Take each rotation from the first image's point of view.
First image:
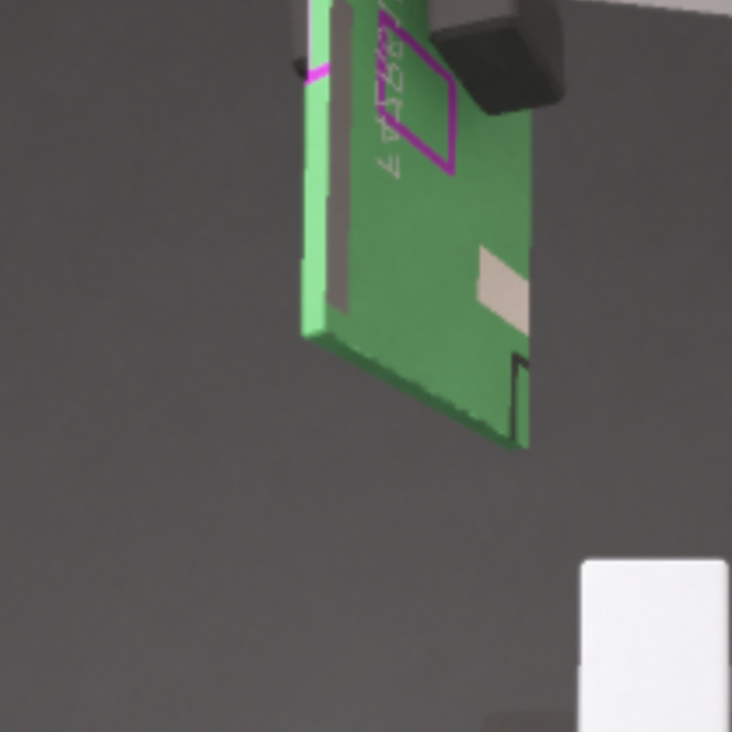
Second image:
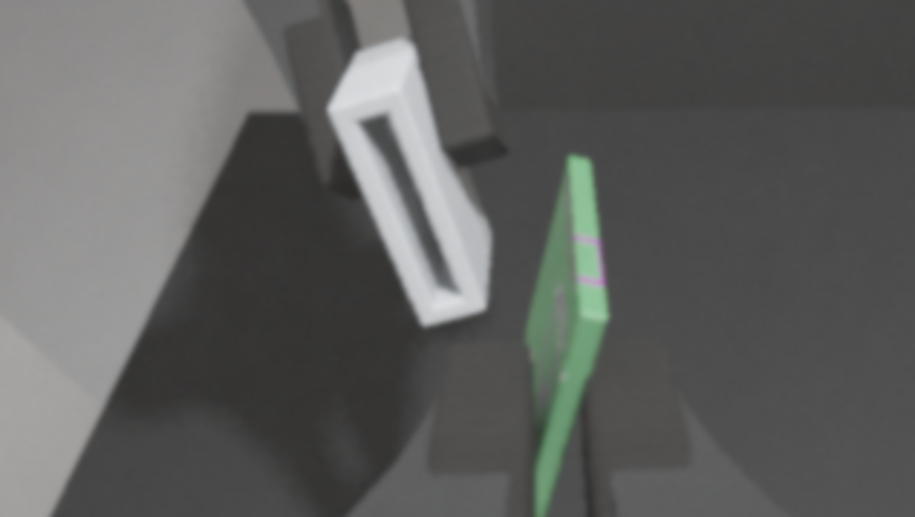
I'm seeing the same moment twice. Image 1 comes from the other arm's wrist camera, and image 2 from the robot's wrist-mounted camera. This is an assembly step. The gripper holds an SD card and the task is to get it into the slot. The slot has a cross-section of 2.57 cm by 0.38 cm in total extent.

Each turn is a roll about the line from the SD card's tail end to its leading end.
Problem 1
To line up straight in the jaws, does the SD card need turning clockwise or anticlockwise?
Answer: clockwise
